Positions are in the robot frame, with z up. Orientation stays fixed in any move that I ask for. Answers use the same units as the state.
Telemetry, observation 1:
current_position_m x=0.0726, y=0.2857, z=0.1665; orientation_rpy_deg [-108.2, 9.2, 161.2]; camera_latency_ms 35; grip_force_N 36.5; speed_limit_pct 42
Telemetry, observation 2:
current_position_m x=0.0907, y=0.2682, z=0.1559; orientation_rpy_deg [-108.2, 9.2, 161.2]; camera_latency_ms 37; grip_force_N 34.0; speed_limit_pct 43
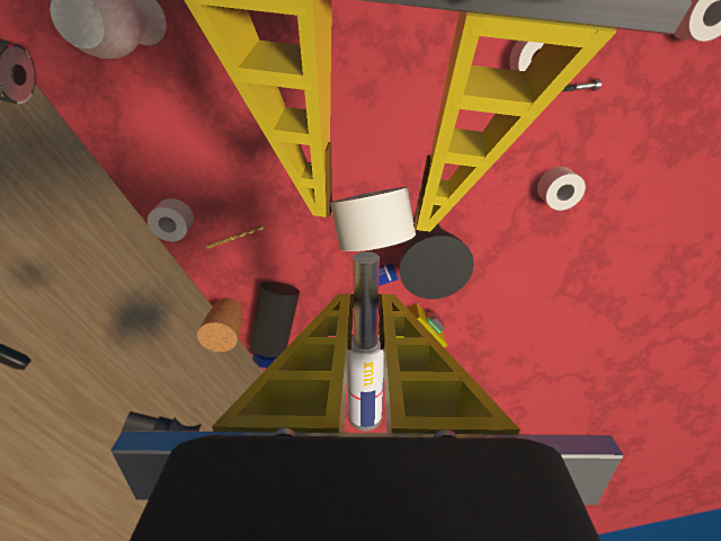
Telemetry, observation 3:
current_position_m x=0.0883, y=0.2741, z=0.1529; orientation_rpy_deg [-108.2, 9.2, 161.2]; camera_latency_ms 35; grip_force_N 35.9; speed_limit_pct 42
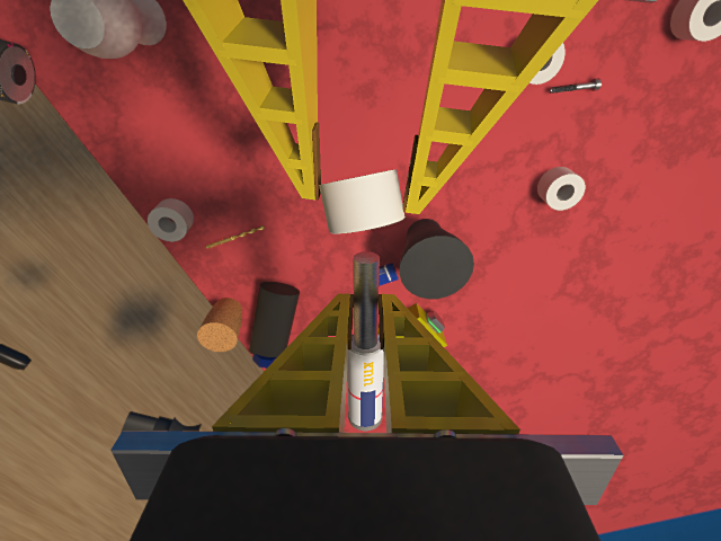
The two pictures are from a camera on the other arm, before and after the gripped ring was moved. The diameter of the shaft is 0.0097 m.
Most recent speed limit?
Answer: 42%
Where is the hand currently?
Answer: x=0.0883, y=0.2741, z=0.1529
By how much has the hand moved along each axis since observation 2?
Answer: x=-0.0024, y=0.0059, z=-0.0030
